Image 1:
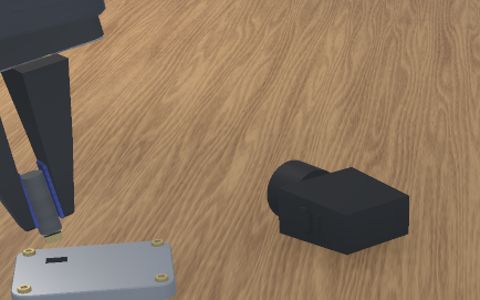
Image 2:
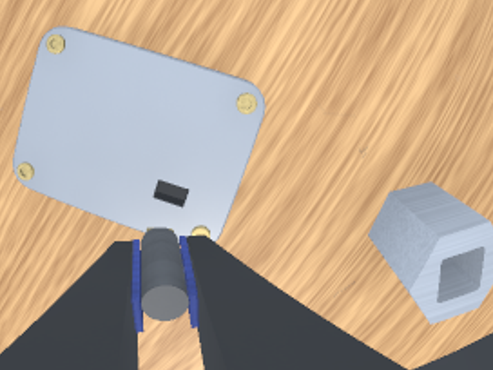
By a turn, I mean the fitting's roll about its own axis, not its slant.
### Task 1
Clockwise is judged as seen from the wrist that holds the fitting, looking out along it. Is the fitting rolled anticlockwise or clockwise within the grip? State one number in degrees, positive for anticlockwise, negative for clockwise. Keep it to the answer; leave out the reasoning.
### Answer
-9
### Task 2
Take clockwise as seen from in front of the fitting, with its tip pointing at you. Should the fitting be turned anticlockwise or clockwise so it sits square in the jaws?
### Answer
Clockwise
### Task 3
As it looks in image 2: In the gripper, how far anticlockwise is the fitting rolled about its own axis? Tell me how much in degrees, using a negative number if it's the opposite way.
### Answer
-9
